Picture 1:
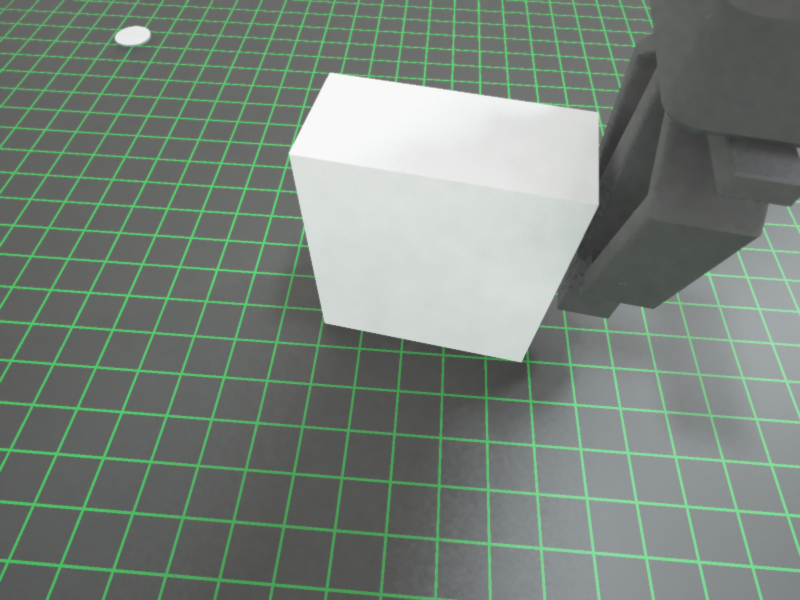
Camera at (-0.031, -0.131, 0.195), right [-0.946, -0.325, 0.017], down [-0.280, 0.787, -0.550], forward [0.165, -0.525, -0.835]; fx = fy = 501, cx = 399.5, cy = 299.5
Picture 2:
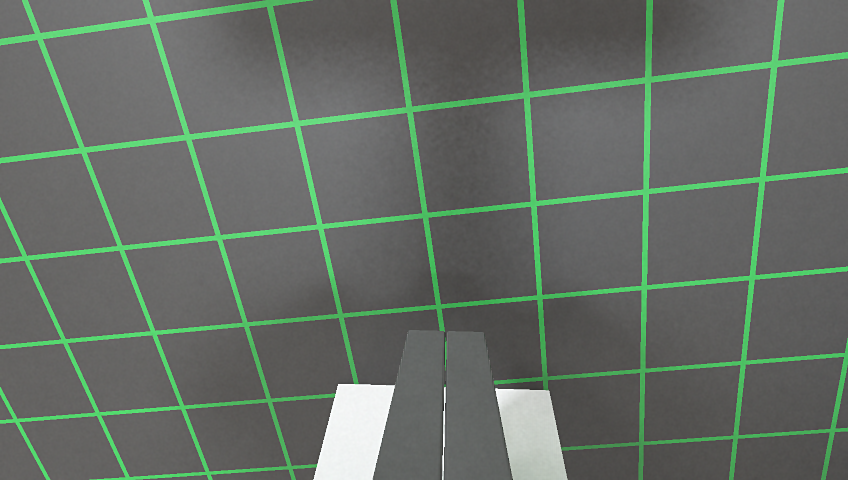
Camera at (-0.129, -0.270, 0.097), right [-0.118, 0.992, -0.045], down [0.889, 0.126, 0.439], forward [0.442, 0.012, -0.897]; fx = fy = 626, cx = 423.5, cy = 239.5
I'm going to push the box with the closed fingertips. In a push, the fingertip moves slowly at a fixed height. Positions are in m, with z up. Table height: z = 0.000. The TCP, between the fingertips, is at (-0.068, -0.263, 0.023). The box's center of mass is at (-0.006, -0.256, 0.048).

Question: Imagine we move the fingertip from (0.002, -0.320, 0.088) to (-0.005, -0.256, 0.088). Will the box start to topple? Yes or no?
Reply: Yes
